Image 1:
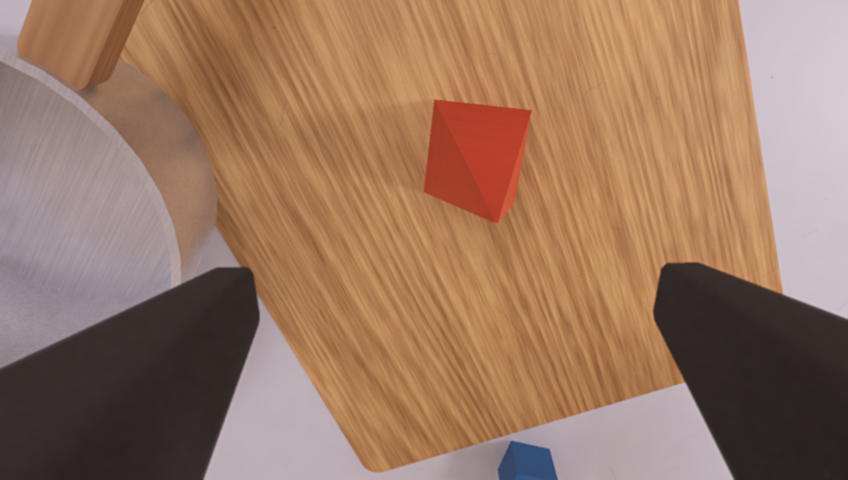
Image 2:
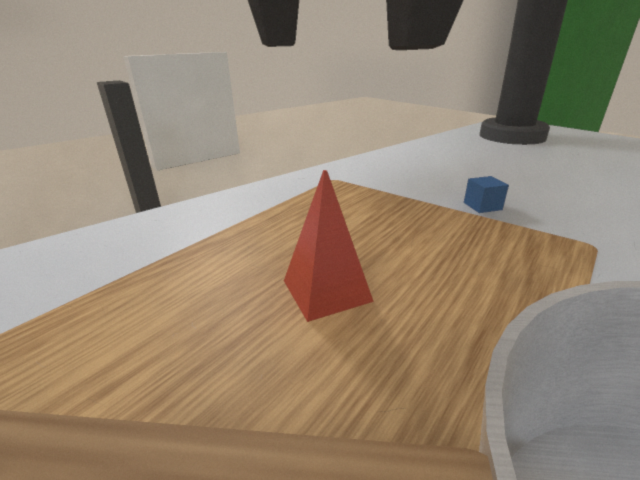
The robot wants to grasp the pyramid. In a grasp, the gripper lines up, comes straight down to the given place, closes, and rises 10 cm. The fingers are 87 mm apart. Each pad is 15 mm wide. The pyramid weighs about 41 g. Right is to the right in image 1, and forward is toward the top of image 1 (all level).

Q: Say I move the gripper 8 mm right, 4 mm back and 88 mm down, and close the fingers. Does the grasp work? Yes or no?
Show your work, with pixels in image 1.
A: Open fingertips: [346, 180] and [585, 177]
Their height above the table: 43 mm
Way in: clear.
The fingers overlap it by 33 mm from their tips.
Width at the pads: 19 mm
Once gripped, the pads press on it about 15° from head-on.
Weight: about 41 g
Center of mass: [480, 166], 2 mm horizontally from the middle of where it's gripped
The pads can hold that.
Answer: Yes
